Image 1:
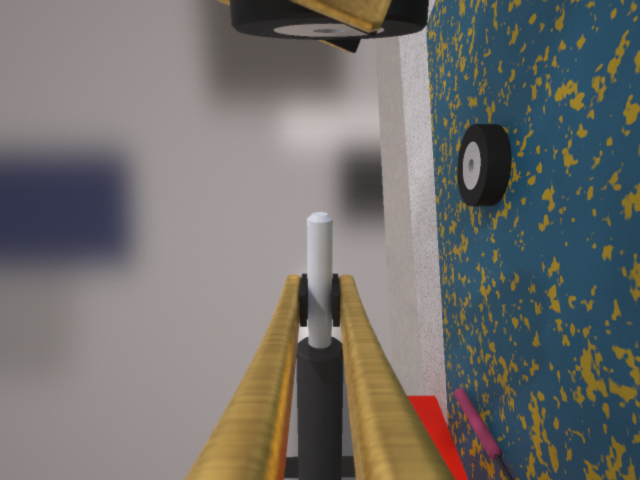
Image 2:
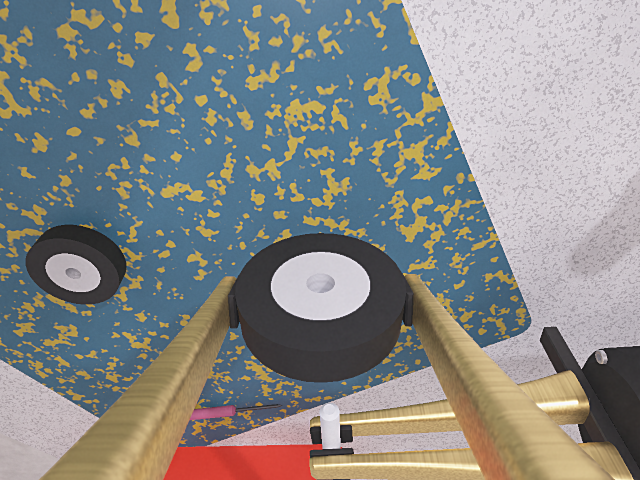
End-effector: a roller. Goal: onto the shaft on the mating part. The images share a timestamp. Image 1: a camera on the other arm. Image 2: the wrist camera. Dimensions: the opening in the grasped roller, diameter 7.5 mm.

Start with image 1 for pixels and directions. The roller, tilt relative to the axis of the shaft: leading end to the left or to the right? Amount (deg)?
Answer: 0 deg

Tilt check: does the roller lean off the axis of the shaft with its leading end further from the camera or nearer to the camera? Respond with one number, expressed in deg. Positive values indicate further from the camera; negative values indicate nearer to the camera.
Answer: 2

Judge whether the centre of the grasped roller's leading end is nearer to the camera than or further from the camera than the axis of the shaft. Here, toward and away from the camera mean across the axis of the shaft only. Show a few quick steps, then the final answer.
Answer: Image 1: leading end at x=328, y=31, shaft at x=320, y=214
Image 2: leading end at x=321, y=315, shaft at x=329, y=409
Let g be the gap along the axis, d the offset away from image 1's camera, and s the offset to the right in image 1
s ≈ 2.0 mm
In image 1 it looks 41.9 mm out along the axis: 0.97 g + 0.25 d = 41.9
In image 2 it looks -0.8 mm across the axis (right is positive): -1.0 d + 0.04 s = -0.8
Solving: g = 43.0 mm, d = 0.9 mm
=> Further

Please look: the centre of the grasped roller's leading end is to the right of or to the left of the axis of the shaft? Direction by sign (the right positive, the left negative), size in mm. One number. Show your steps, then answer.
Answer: Leading end at x=328, y=31, shaft at x=320, y=214
Gap along the axis ≈ 43.1 mm
Pushed straight on, it lands at x=327, y=213
Its miss has a component of 7.9 px to the right
Scale that way ≈ 3.85 px/mm
Offset = 7.9 / 3.85 = 2.1 mm
=> 2.1
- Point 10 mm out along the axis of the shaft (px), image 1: x=320, y=175
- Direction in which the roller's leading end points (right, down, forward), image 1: [0.00, 0.94, 0.34]
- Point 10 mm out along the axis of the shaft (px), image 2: x=328, y=391
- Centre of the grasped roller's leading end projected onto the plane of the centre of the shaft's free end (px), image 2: x=326, y=403
